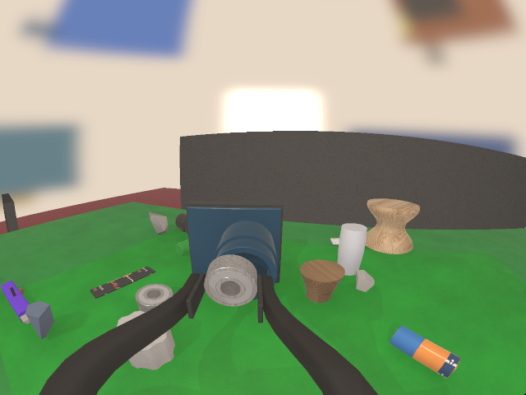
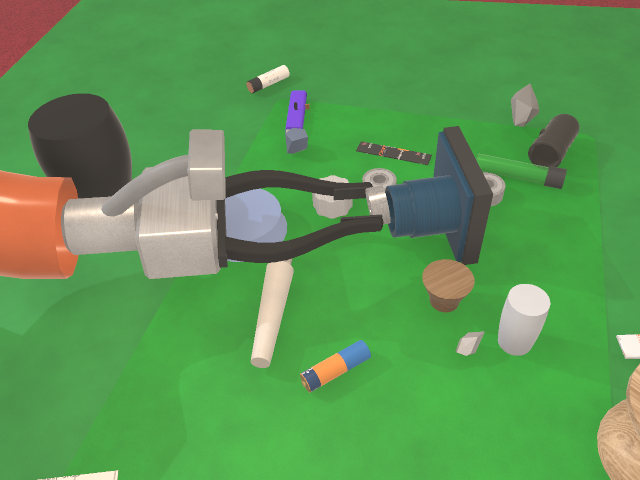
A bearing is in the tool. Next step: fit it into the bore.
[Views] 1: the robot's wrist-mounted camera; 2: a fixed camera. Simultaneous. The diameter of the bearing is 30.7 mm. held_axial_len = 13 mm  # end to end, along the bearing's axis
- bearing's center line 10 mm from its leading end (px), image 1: (230, 285)

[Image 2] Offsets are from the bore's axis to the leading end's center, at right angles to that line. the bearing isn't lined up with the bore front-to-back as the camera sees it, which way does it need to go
forward, toward the camera

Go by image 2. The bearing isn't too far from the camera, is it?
Yes, it is.
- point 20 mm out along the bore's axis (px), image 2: (365, 215)

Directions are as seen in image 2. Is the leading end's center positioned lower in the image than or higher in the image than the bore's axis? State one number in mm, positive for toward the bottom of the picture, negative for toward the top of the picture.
-6.5
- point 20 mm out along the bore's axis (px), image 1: (242, 294)
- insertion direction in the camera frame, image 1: [-0.02, -0.14, 0.99]
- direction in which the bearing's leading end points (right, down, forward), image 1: [-0.02, -0.25, 0.97]
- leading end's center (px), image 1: (232, 274)
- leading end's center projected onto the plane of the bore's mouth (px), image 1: (232, 273)

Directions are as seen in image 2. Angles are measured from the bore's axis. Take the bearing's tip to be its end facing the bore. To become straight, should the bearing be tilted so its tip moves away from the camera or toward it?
It should be tilted so its tip moves away from the camera.

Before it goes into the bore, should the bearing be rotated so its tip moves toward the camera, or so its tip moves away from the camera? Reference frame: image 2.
It should be rotated so its tip moves away from the camera.
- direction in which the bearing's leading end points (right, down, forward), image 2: [0.98, -0.21, -0.02]
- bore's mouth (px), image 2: (390, 211)
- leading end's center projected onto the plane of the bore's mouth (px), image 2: (388, 203)
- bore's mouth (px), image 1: (244, 276)
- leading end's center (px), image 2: (385, 204)
